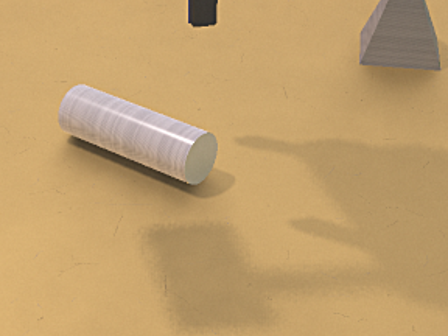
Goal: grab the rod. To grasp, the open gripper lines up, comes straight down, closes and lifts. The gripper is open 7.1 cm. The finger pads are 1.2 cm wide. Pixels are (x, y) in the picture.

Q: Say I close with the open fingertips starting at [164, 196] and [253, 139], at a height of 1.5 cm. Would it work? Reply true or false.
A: false
